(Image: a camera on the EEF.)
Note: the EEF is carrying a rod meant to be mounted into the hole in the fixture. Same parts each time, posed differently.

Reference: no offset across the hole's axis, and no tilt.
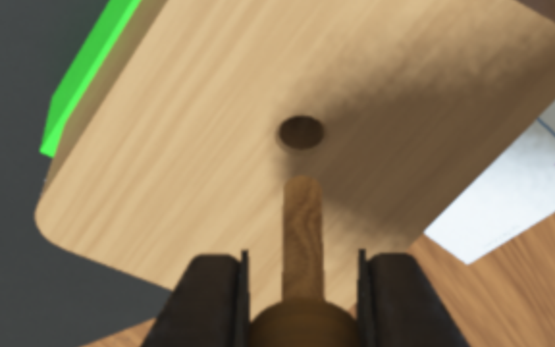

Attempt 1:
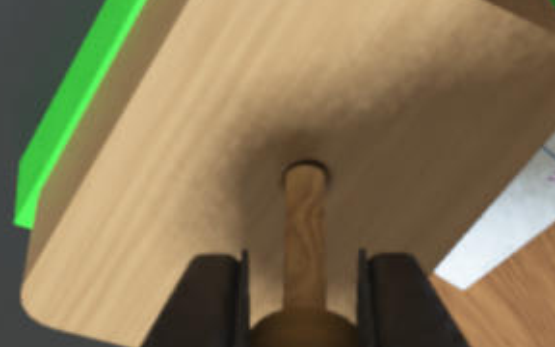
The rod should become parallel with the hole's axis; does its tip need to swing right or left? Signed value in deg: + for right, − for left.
-9

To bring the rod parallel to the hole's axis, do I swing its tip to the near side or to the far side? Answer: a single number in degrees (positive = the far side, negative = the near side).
+8

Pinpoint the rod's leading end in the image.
[305, 178]

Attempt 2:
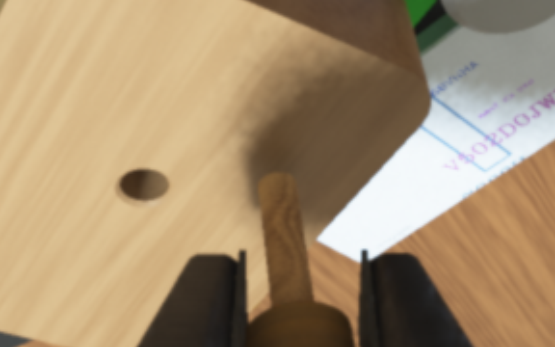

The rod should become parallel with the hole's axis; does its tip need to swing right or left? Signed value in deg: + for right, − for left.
+2

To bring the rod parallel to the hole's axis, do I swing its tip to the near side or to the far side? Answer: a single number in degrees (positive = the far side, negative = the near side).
-2

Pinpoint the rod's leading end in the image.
[277, 185]

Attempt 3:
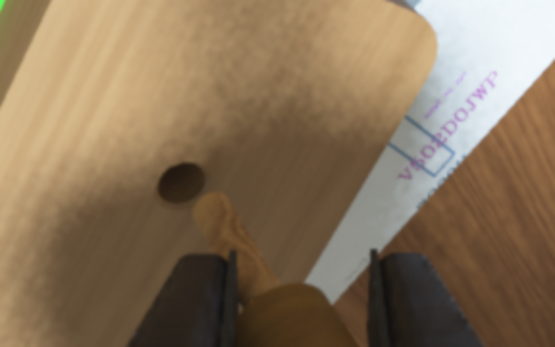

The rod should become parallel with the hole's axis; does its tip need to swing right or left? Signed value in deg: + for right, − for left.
+3

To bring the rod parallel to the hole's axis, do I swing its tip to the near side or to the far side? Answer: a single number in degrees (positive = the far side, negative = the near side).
+1

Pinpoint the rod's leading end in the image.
[210, 208]

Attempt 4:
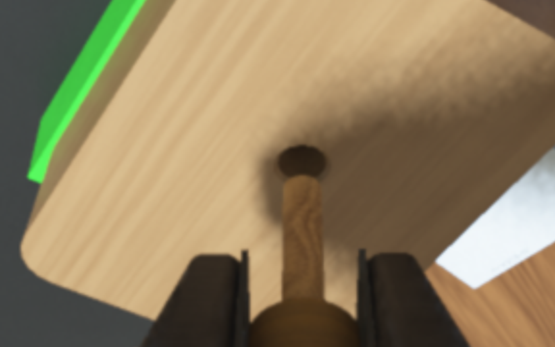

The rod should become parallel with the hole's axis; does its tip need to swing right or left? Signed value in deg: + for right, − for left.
0

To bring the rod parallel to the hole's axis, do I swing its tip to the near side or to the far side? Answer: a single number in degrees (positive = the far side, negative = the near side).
0

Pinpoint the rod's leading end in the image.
[302, 189]

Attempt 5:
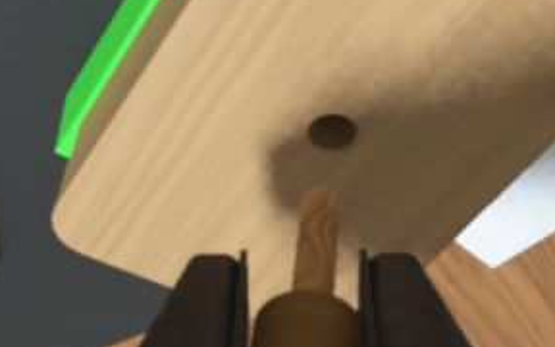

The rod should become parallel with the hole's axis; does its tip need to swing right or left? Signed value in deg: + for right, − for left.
-5

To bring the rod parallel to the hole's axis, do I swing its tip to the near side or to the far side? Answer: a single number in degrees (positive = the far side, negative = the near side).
-7

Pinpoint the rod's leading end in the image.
[321, 200]

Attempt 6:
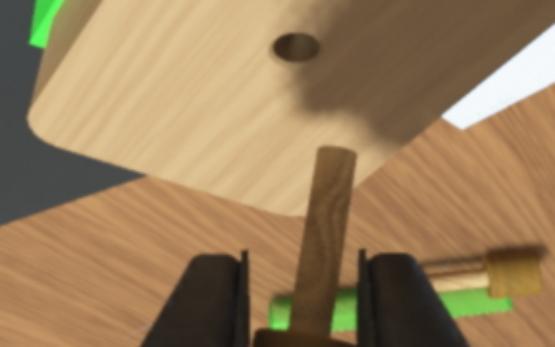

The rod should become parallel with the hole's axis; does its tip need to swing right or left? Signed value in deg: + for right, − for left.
-10

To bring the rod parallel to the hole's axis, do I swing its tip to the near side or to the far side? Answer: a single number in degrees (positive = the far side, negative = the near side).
+18

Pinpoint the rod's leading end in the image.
[337, 152]

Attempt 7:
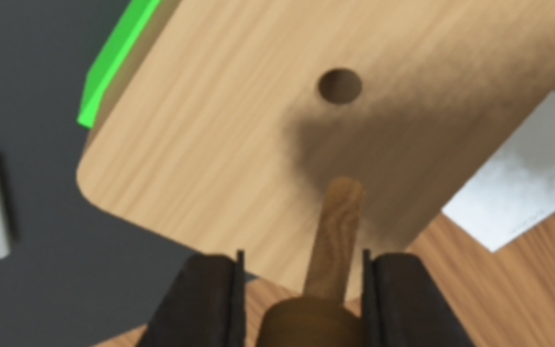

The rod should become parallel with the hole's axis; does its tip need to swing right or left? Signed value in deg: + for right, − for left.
-12

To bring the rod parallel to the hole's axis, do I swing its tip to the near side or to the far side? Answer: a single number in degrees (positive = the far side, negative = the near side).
+3

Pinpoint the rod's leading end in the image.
[345, 190]
